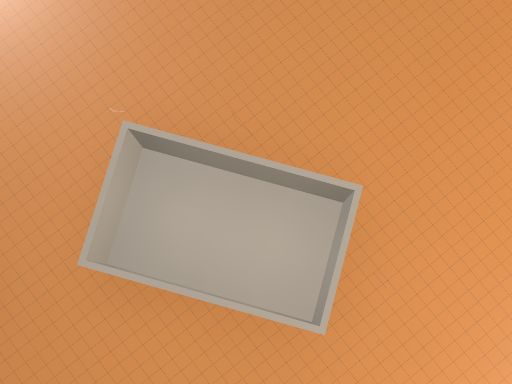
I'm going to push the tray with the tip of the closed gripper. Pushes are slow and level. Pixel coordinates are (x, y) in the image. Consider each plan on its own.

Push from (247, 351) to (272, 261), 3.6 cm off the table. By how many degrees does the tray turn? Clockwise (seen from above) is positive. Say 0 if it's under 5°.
-22

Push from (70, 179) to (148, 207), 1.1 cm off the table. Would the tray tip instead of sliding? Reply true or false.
false

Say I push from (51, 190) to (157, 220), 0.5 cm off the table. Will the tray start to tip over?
No

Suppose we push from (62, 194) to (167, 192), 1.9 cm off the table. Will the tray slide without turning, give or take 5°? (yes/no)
no

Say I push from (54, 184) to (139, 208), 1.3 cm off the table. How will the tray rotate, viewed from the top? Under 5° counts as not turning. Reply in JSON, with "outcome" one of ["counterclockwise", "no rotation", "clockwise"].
{"outcome": "no rotation"}

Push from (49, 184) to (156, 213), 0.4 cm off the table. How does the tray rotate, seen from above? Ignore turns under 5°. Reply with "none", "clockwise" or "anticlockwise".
none

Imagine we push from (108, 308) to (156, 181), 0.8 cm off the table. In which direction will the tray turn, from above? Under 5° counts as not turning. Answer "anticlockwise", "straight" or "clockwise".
clockwise

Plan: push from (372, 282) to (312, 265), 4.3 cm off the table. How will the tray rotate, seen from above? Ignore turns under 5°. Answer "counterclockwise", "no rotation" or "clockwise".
no rotation

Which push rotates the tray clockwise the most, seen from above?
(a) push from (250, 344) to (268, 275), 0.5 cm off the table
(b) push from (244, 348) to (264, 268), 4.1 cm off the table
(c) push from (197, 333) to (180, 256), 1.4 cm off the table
(c)
